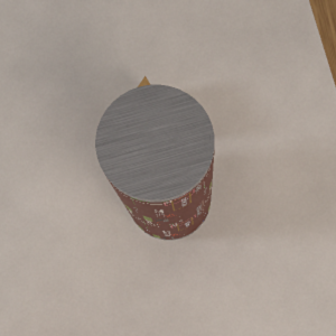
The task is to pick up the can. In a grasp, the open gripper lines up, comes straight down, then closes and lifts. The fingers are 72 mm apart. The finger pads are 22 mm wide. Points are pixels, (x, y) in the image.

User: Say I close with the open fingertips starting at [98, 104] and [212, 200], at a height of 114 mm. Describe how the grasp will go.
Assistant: It's held firmly, and lifts cleanly.
